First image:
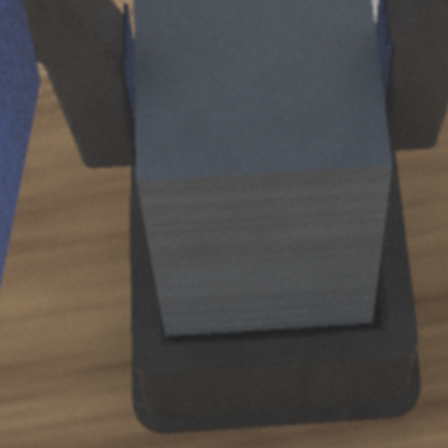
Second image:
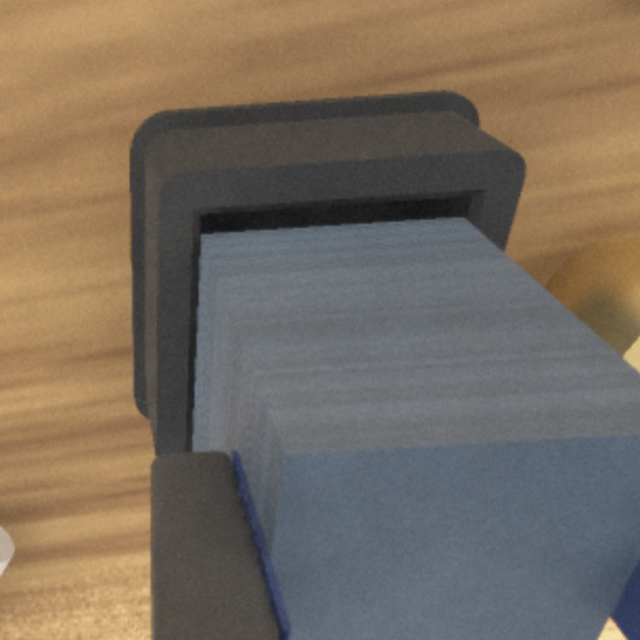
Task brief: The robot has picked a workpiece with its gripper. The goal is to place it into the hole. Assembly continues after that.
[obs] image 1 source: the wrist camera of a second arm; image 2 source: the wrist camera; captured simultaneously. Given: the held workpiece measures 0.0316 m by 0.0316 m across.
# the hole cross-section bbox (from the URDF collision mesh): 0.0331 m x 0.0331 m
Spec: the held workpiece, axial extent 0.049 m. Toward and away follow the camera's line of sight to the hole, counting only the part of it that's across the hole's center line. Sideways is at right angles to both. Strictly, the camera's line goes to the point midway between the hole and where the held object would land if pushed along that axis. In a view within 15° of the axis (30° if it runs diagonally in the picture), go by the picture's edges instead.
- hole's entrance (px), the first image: (268, 236)
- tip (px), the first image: (263, 236)
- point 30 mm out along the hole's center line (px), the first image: (266, 141)
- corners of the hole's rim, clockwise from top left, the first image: (162, 152), (362, 140), (382, 325), (167, 339)
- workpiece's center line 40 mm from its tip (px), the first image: (258, 102)
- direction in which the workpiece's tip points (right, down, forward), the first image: [-0.01, 0.51, 0.86]
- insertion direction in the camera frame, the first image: [-0.01, 0.51, 0.86]
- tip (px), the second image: (314, 347)
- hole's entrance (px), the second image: (319, 335)
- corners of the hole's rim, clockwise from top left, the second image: (201, 216), (476, 198), (417, 434), (192, 447)
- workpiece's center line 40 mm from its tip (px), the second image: (411, 532)
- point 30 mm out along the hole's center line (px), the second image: (386, 458)
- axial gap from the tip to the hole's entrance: 2 mm
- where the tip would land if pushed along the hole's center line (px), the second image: (311, 341)
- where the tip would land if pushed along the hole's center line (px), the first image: (263, 241)

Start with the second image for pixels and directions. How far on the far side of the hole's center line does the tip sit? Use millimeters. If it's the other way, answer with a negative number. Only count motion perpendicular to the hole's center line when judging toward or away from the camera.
0

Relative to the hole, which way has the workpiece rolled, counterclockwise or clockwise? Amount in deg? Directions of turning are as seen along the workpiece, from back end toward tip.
clockwise, 0.1°

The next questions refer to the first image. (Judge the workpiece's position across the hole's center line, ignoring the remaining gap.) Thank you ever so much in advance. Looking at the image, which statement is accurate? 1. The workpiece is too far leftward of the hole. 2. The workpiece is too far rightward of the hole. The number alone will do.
1
